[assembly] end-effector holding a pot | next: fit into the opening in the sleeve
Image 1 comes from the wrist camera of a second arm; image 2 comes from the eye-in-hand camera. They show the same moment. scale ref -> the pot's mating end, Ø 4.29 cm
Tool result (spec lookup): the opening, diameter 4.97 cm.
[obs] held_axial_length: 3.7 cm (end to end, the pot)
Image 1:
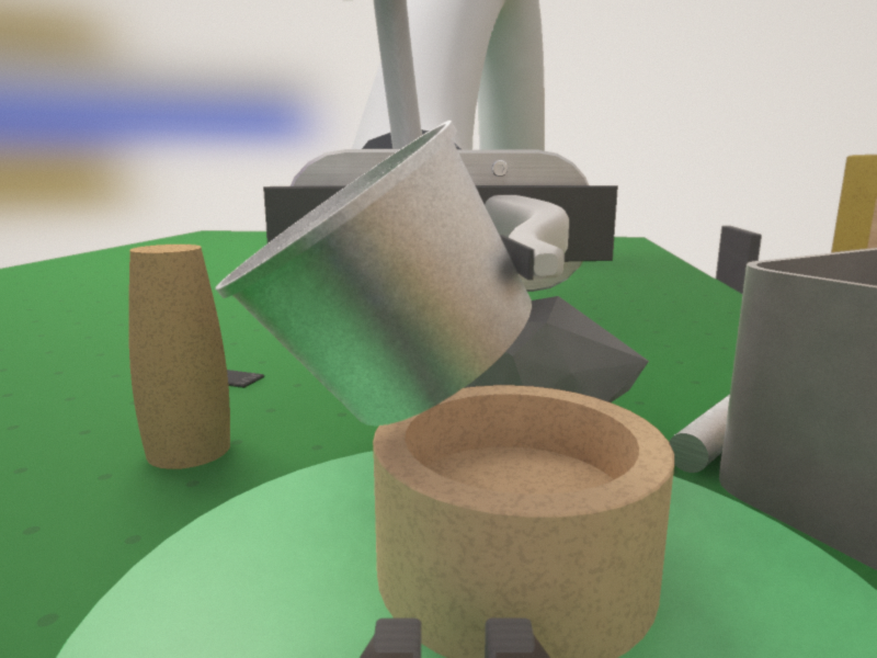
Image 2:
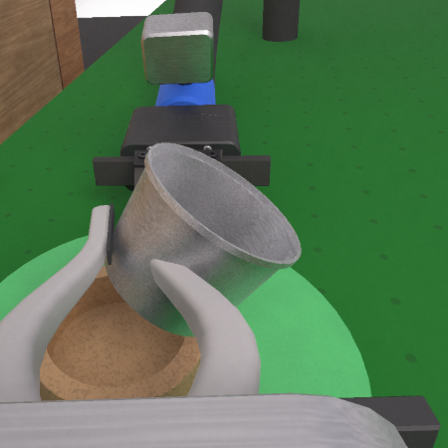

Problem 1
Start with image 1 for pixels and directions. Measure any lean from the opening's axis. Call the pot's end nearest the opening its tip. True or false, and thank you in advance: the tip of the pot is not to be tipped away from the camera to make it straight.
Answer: True

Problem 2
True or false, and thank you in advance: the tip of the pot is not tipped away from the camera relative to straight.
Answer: False

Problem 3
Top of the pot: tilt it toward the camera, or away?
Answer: Away

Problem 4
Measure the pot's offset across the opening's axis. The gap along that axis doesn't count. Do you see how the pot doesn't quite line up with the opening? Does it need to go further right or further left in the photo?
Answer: It needs to go further right.

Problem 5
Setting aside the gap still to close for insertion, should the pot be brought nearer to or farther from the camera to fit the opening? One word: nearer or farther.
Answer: farther

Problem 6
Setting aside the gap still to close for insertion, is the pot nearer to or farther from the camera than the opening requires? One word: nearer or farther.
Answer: nearer

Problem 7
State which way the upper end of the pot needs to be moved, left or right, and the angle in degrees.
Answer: Right, 33 degrees
